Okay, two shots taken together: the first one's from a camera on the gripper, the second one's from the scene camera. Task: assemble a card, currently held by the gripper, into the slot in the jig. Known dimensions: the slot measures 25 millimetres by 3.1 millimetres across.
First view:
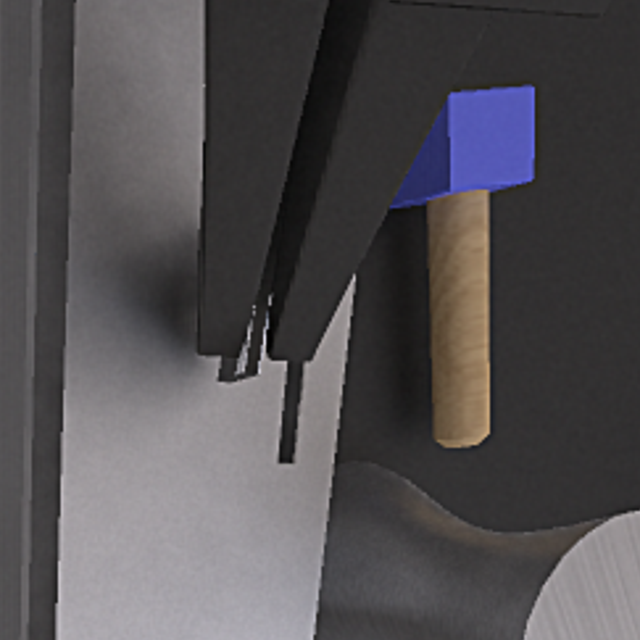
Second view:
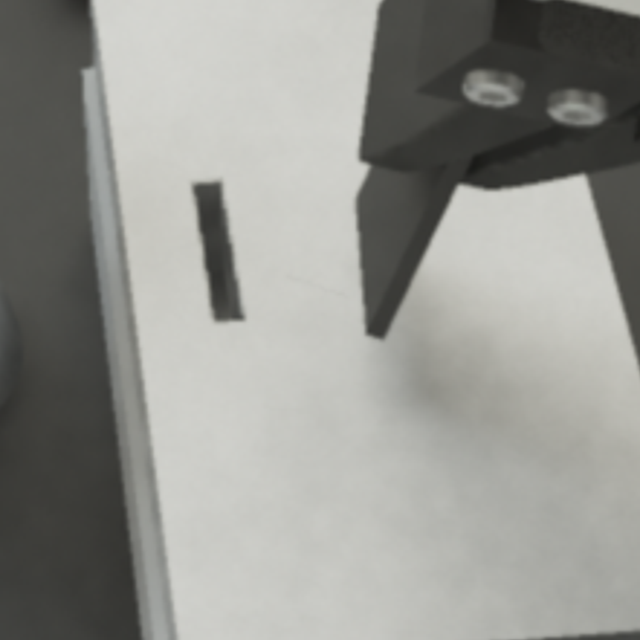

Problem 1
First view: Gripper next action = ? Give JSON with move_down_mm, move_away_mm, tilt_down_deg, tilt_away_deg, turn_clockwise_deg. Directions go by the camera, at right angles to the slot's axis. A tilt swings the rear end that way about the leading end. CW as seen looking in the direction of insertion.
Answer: {"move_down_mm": 13.8, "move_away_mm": 13.0, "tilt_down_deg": 3, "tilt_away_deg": 21, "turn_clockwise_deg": -5}

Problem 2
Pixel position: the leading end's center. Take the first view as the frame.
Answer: (236, 301)

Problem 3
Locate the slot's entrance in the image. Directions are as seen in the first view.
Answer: (294, 387)

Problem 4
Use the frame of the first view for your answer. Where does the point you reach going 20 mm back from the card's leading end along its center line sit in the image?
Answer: (254, 283)

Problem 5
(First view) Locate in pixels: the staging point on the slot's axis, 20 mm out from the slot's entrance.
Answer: (364, 388)

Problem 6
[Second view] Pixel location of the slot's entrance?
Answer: (217, 248)

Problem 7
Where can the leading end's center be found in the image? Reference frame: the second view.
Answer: (368, 269)

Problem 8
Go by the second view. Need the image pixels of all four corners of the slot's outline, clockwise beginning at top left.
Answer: (192, 181), (220, 179), (243, 319), (214, 321)

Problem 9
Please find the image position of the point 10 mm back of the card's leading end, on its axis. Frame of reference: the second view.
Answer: (403, 195)

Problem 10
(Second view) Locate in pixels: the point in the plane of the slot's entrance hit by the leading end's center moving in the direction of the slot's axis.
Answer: (368, 304)

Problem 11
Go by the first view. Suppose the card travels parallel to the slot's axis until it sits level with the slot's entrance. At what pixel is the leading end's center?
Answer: (222, 304)

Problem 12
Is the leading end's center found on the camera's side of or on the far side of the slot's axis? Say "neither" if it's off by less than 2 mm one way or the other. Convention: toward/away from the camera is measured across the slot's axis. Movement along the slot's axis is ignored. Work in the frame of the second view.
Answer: Camera's side

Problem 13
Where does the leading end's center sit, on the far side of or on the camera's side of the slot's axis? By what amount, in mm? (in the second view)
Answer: 10 mm to the camera's side
